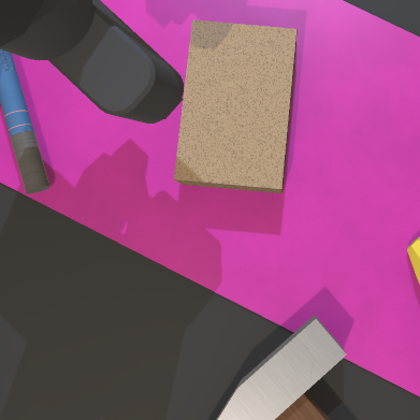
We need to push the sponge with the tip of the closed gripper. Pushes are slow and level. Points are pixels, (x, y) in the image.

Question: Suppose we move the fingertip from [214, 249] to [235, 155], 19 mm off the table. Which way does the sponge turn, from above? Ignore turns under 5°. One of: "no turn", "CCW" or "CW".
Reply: no turn
